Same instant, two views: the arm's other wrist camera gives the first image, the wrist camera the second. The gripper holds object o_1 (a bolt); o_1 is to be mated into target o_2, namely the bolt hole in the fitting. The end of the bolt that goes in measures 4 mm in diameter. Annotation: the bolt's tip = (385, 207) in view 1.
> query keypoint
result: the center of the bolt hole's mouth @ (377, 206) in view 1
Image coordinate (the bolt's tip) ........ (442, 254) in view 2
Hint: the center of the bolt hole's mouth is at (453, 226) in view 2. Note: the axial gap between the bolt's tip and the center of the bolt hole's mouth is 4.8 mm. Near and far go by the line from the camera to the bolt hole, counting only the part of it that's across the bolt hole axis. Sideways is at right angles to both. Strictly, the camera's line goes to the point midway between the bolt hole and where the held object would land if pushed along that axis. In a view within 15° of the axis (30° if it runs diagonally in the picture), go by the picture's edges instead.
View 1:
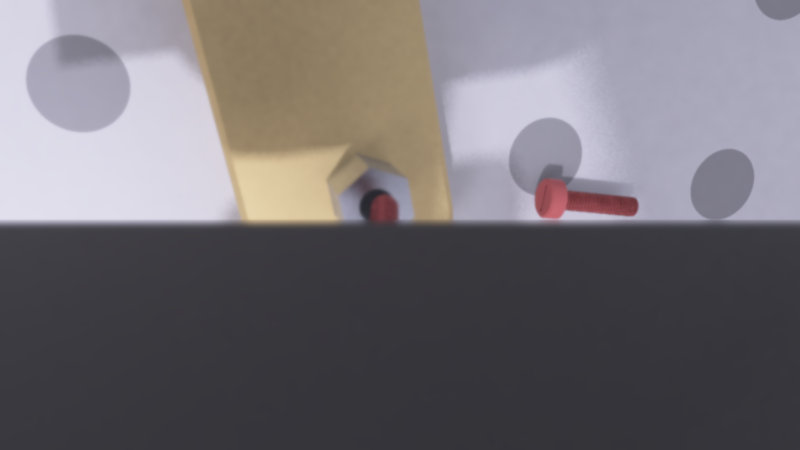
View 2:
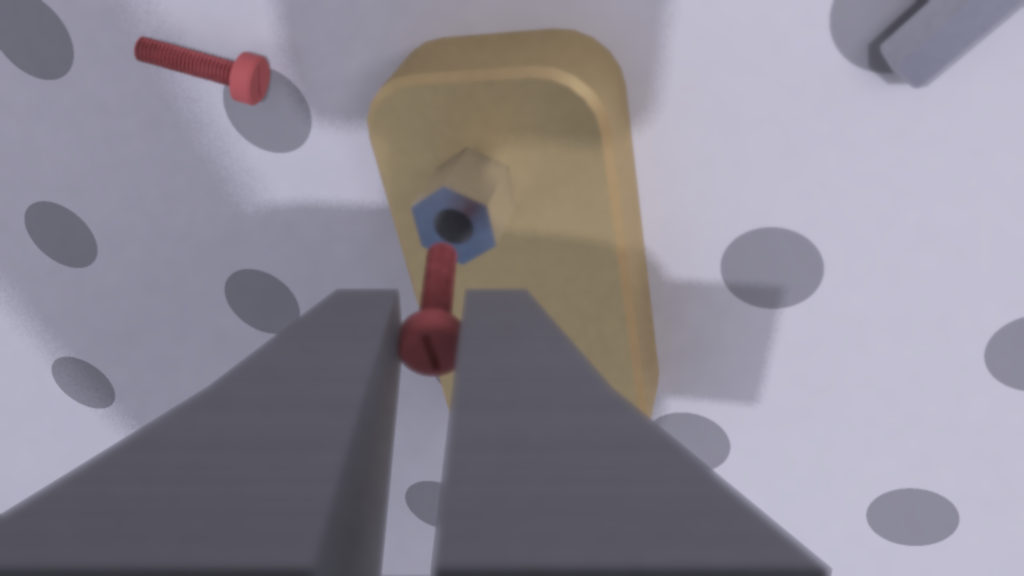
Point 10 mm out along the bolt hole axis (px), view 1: (393, 226)
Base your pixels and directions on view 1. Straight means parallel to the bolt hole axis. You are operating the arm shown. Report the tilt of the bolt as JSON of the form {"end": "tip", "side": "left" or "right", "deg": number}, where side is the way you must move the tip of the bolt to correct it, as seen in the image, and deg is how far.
{"end": "tip", "side": "left", "deg": 15}
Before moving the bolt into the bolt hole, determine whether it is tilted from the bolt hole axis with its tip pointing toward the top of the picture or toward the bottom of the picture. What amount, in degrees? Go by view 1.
2° up
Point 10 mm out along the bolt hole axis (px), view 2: (429, 270)
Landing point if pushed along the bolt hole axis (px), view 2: (453, 234)
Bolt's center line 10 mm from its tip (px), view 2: (436, 300)
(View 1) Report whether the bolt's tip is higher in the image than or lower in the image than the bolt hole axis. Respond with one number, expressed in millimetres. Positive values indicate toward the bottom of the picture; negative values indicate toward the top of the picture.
-1.2
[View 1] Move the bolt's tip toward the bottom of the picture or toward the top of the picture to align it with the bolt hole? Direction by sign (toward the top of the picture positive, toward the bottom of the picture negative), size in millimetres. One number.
-1.2
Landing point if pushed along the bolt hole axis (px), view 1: (377, 198)
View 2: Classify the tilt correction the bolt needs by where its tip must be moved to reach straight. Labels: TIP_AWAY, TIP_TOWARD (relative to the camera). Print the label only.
TIP_TOWARD
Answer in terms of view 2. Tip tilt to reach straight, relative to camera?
9° toward the camera.
